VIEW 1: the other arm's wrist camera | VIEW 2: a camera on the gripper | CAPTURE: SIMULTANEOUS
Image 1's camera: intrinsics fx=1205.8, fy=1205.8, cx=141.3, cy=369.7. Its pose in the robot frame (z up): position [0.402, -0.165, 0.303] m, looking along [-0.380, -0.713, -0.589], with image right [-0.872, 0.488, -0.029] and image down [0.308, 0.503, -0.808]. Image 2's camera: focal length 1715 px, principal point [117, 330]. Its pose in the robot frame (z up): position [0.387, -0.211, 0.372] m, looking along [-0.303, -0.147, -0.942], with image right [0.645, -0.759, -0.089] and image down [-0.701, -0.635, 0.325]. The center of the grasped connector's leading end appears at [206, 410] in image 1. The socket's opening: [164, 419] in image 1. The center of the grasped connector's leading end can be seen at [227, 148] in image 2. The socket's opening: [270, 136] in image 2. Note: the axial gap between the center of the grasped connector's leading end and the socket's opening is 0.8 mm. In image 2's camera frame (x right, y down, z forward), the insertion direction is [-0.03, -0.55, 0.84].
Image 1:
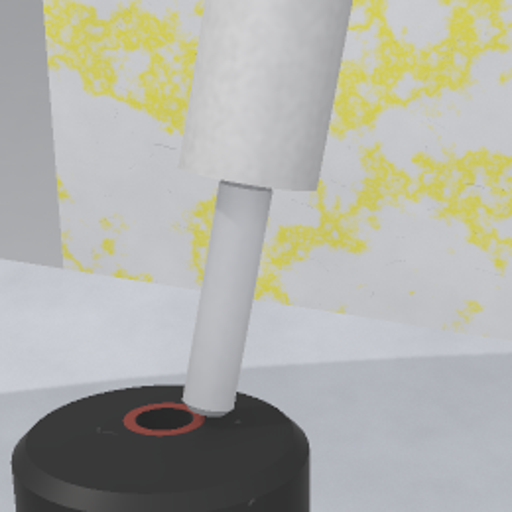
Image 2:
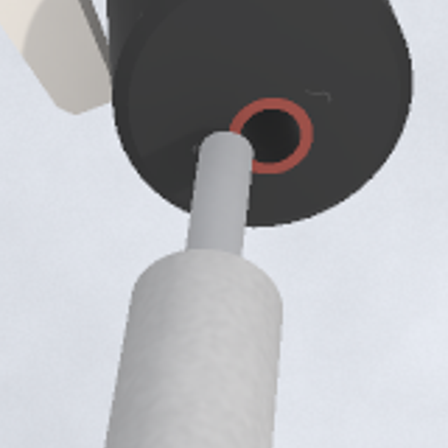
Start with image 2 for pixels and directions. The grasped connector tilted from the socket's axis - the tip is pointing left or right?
Right
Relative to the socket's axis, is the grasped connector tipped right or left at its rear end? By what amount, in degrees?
Left, 11°
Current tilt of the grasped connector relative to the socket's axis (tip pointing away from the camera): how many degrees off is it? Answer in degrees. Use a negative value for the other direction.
-8
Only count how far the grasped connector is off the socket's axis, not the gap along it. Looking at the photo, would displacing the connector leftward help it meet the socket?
No
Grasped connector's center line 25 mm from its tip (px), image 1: [264, 81]
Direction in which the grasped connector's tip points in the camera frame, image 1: [-0.15, 0.96, 0.25]
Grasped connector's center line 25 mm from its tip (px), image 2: [197, 379]
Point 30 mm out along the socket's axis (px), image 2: [322, 358]
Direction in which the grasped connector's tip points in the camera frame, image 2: [0.12, -0.67, 0.73]
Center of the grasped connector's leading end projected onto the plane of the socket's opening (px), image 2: [226, 143]
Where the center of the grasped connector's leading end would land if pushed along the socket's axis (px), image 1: [207, 420]
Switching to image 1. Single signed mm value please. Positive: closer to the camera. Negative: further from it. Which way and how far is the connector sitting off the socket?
0.7
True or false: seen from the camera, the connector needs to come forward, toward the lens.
False
